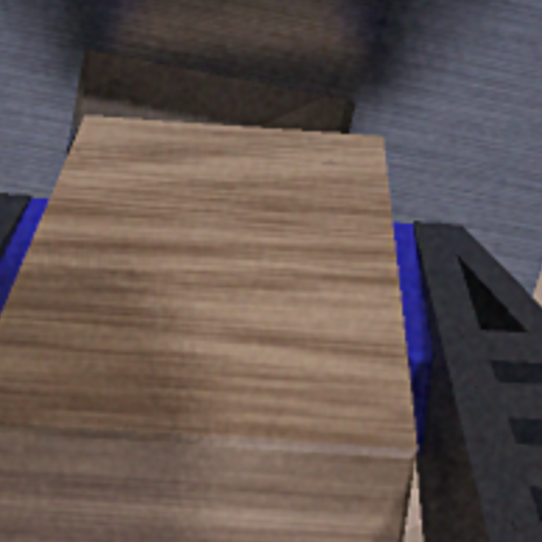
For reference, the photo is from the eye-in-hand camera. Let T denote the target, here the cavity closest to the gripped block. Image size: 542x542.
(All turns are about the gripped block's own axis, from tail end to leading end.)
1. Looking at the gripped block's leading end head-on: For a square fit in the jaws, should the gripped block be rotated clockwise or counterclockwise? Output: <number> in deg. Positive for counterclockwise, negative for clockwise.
0

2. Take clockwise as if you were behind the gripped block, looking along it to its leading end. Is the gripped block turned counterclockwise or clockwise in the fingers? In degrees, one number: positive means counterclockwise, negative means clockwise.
0
